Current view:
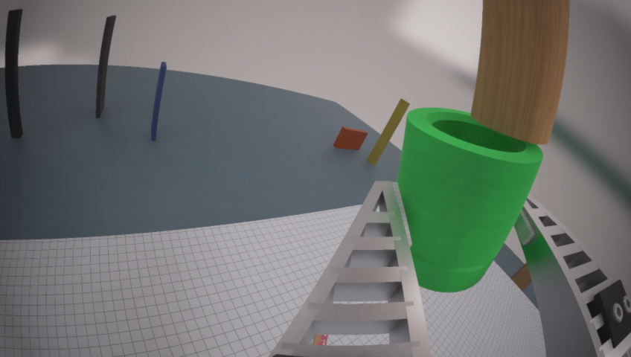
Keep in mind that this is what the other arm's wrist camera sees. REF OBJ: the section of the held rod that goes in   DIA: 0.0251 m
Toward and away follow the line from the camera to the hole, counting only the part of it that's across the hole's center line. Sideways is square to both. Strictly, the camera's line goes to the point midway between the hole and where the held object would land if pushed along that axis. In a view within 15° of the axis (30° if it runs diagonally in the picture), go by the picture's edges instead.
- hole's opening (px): (476, 128)
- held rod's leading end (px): (509, 126)
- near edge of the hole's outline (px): (470, 140)
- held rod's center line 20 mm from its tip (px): (522, 57)
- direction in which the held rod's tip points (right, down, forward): [0.01, 0.86, 0.51]
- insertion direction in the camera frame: [0.01, 0.86, 0.51]
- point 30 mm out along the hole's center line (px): (492, 19)
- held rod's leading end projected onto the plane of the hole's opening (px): (507, 134)
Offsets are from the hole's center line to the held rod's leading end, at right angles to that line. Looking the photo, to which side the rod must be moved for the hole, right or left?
Left
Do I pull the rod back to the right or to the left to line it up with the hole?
left
